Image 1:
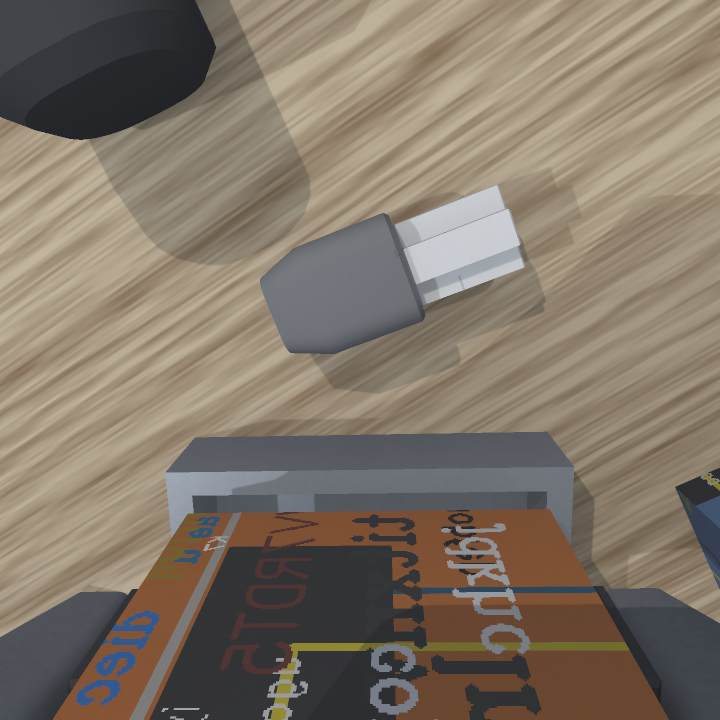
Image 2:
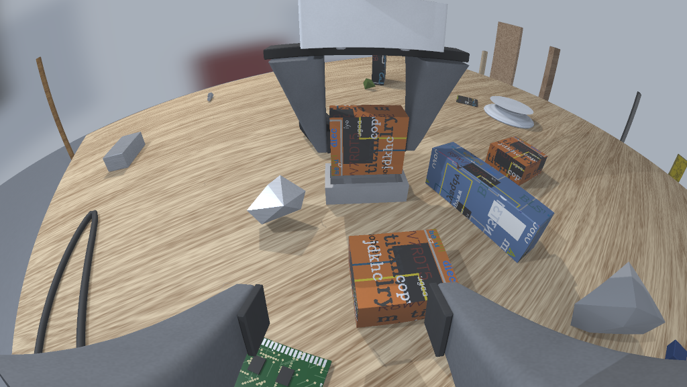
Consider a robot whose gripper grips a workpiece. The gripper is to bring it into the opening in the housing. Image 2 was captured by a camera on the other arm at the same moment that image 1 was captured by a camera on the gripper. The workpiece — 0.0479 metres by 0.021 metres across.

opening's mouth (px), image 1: [369, 567]
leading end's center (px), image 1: [368, 581]
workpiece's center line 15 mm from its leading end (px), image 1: [365, 655]
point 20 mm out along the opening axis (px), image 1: [366, 661]
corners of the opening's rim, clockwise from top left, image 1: [192, 495], [547, 491], [541, 637], [205, 638]
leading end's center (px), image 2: [365, 166]
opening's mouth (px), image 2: [365, 173]
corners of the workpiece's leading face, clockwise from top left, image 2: [331, 159], [395, 157], [401, 173], [331, 176]
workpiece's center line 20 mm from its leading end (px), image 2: [366, 141]
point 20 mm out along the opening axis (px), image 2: [366, 149]
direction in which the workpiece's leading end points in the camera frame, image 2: [0.01, 0.78, 0.63]
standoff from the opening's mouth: 5.4 mm
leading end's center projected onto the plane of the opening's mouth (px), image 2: [365, 172]
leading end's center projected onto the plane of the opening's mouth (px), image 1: [369, 561]
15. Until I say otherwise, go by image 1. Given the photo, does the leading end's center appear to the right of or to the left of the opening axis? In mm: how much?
0.1 mm left
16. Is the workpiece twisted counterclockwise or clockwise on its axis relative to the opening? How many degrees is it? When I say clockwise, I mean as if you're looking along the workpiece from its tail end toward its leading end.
0.0°
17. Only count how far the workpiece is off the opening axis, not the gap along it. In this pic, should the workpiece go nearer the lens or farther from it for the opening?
Farther
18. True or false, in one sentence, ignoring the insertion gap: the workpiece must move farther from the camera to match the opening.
True, it must move farther from the camera.
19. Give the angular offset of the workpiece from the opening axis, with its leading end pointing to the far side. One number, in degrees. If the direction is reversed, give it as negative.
-0.1
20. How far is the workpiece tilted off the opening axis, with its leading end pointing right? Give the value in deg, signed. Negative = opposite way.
0.0
